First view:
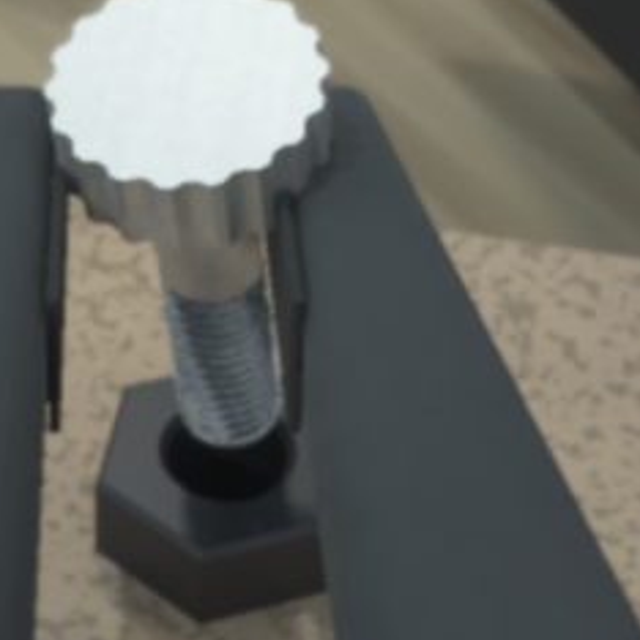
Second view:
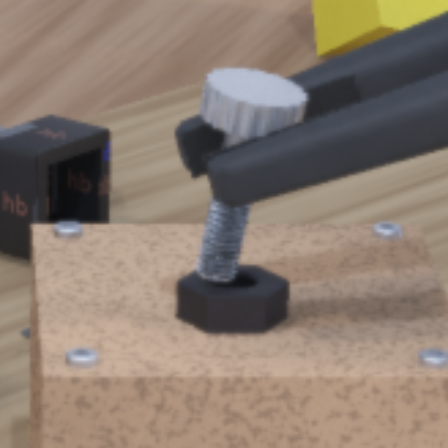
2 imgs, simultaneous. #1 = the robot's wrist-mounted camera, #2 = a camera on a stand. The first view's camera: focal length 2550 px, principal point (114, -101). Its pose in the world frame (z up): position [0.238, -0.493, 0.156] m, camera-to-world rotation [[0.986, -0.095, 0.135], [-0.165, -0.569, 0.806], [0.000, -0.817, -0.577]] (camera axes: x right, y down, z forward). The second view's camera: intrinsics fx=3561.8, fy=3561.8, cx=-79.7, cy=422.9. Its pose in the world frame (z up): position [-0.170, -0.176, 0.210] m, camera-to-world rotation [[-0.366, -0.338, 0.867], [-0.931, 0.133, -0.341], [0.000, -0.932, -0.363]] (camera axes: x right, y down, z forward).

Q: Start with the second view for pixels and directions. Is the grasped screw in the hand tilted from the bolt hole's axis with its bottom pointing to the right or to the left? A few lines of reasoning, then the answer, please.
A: Bottom at (215, 273)
20 mm back along its center line: (243, 144)
If it were straight, that would be at (219, 139)
The difference has a component of 24.6 px to the right
At about 7.16 px/mm, that's 24.6 / 7.16 = 3.4 mm
Its top leans asin(3.4 / 20) = 10° that way, so its bottom points to the left
Answer: left

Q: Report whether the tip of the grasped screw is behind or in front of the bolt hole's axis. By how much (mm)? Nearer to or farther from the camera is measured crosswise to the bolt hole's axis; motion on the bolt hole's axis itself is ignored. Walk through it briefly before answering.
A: The second view: bottom at (215, 273), bolt hole at (233, 279)
The first view: bottom at (231, 405), bolt hole at (227, 449)
Let g be the gap along the axis, d the offset away from the second view's camera, and s the offset to the right in the second view
s ≈ -2.6 mm
In the second view it looks 0.7 mm out along the axis: 0.95 g + 0.32 d = 0.7
In the first view it looks 0.1 mm across the axis (right is positive): 0.97 d - 0.23 s = 0.1
Solving: g = 0.9 mm, d = -0.5 mm
Answer: in front, 0.5 mm

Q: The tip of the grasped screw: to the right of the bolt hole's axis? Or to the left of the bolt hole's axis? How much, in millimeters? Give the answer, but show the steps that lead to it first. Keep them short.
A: Bottom at (215, 273), bolt hole at (233, 279)
Gap along the axis ≈ 0.9 mm
Pushed straight in, it lands at (215, 279)
Its miss has a component of 18.1 px to the left
Scale that way ≈ 7.04 px/mm
Offset = 18.1 / 7.04 = 2.6 mm
Answer: left, 2.6 mm

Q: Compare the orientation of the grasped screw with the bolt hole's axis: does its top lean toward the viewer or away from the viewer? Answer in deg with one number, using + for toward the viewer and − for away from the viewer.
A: 4
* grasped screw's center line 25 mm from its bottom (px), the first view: (192, 125)
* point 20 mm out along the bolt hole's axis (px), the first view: (237, 191)
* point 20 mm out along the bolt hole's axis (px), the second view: (237, 144)
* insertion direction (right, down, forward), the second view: [0.00, 0.93, 0.36]
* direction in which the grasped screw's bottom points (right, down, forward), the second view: [-0.17, 0.89, 0.43]
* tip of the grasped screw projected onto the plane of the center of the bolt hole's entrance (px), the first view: (230, 416)
